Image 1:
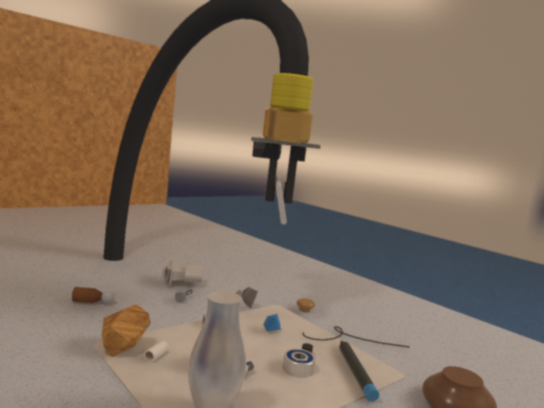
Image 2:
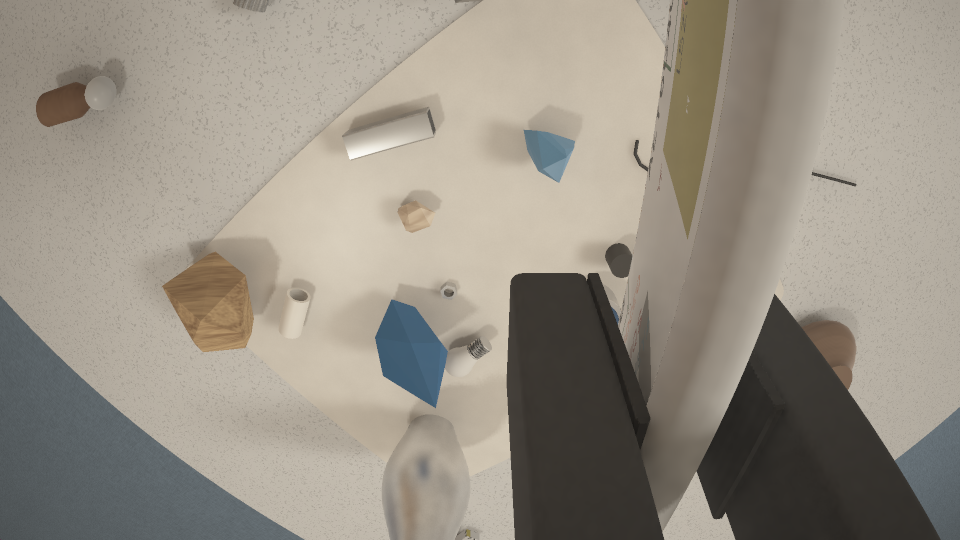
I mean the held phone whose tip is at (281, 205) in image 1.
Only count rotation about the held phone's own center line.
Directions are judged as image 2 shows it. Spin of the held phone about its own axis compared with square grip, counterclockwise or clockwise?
clockwise
